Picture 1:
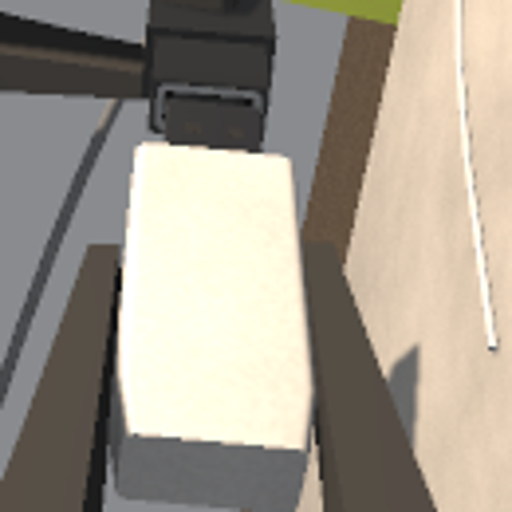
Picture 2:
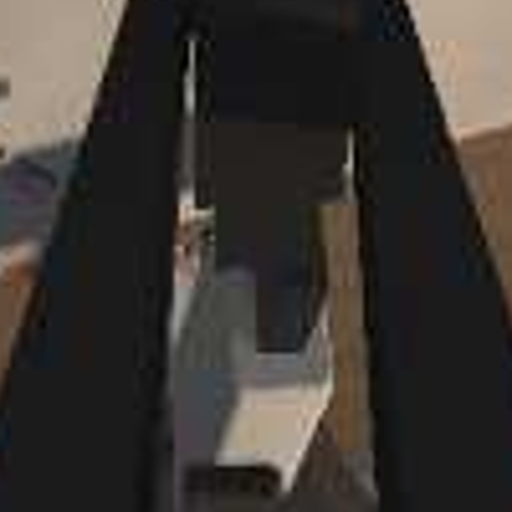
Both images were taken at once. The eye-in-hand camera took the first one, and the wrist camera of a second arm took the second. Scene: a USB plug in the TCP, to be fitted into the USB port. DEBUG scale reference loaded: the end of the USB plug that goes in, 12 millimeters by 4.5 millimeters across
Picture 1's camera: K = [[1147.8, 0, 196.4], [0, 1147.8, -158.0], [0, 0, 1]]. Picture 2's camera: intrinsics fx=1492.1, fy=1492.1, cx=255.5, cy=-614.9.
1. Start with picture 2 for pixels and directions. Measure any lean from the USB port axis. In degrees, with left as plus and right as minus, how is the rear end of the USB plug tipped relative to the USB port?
+9.3°
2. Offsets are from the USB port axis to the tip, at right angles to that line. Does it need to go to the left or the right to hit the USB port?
left
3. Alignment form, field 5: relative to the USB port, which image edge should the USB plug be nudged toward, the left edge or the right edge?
Left edge
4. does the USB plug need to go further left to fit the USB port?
yes
